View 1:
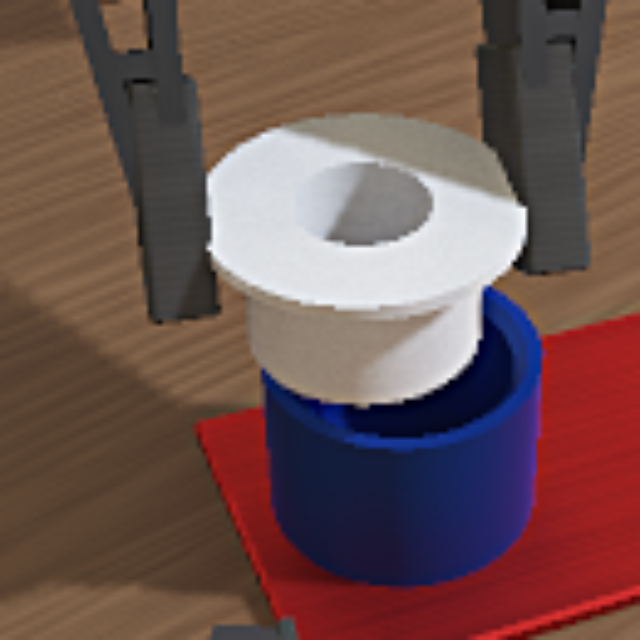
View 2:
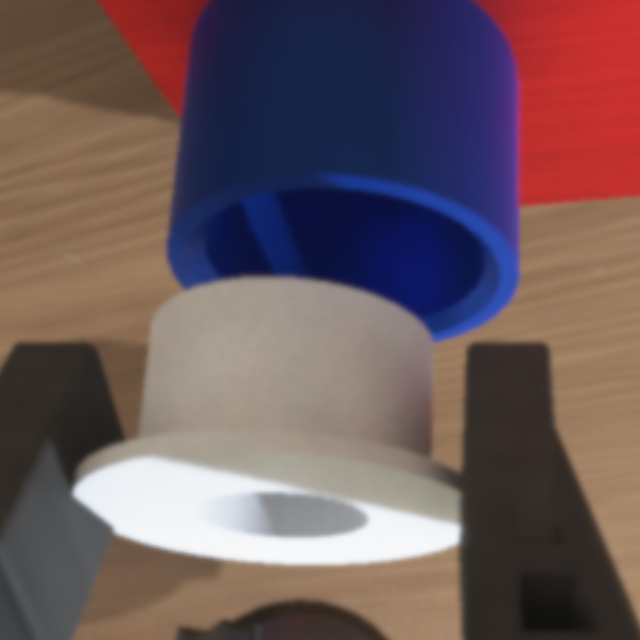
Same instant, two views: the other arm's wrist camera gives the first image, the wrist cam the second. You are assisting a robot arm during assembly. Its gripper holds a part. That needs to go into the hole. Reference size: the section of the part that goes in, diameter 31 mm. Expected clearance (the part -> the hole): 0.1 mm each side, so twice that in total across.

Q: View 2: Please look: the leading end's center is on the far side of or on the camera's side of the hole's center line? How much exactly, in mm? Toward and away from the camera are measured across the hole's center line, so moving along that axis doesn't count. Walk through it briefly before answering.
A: View 2: leading end at (296, 345), hole at (346, 276)
View 1: leading end at (363, 326), hole at (401, 351)
Let g be the gap along the axis, d the offset away from view 2's camera, and s the offset to the right in view 2
s ≈ -5.1 mm
In view 2 it looks 8.1 mm out along the axis: 0.88 g + 0.48 d + 0.01 s = 8.1
In view 1 it looks 3.3 mm out along the axis: 0.76 g - 0.65 d + 0.01 s = 3.3
Solving: g = 7.4 mm, d = 3.5 mm
Answer: far side, 3.5 mm
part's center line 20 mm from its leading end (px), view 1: (361, 203)
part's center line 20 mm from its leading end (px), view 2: (284, 516)
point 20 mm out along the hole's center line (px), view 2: (337, 443)
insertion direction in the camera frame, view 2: [0.00, -0.95, 0.33]
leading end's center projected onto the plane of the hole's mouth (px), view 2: (300, 286)
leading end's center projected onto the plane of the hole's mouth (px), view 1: (364, 368)
